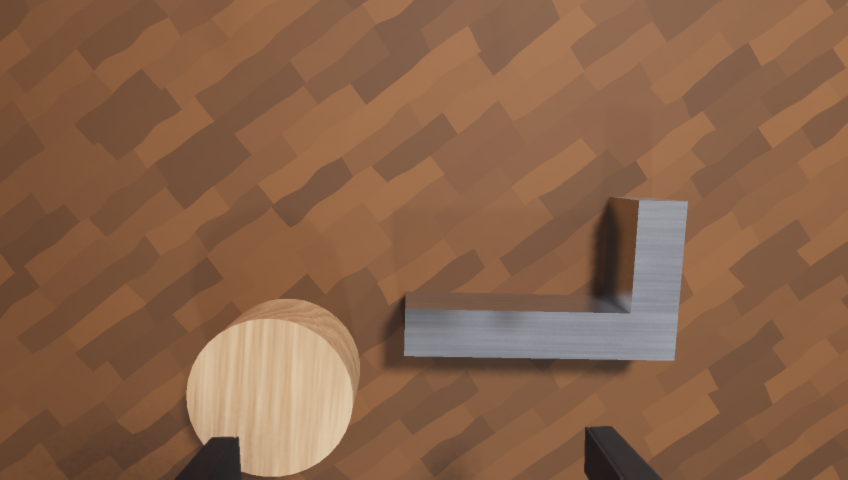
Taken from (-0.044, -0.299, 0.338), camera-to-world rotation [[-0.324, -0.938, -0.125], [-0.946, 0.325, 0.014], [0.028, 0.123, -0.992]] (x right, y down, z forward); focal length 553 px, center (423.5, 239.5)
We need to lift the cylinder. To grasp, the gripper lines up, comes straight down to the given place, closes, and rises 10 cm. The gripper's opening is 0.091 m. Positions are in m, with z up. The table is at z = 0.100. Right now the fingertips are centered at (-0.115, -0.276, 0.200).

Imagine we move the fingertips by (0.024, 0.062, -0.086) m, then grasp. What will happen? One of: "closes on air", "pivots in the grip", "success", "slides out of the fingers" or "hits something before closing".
success

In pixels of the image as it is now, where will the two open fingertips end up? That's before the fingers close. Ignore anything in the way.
(141, 348) and (362, 343)

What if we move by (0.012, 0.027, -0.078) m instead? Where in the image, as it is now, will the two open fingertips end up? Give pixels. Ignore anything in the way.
(225, 353) and (452, 348)

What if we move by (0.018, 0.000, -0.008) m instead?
(225, 387) and (557, 379)

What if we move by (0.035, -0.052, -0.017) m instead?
(384, 259) and (701, 253)

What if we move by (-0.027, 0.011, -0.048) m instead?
(280, 465) and (535, 458)

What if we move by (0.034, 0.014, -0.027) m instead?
(184, 329) and (483, 322)

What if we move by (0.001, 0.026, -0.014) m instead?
(169, 460) and (484, 451)
